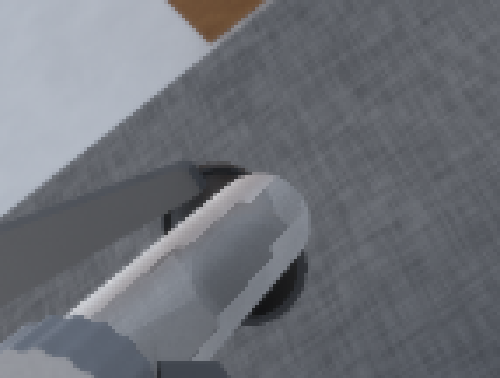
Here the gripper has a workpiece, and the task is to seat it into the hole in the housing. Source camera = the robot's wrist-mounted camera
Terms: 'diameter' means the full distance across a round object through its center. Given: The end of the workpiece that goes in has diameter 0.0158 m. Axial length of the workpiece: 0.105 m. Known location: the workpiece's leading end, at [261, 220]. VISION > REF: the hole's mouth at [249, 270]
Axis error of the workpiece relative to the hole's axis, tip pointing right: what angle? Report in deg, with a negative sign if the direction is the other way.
20

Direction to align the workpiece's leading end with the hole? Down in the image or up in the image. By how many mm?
10.7 mm down

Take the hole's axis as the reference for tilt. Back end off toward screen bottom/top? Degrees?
Toward screen bottom, 3°

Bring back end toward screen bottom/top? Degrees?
Toward screen top, 3°

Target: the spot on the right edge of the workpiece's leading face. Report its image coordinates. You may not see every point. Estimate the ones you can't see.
[306, 224]

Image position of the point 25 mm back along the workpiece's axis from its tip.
[225, 256]

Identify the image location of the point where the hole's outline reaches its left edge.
[201, 269]

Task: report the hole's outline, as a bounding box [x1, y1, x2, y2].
[201, 222, 297, 317]

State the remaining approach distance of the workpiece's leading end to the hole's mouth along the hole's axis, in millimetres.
Can't tell exactly when looking along the axis: probably 0 to 16 mm. A side view would help.

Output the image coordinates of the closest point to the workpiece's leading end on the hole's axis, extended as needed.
[259, 285]

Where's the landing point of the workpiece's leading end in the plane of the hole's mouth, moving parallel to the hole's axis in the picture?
[251, 208]
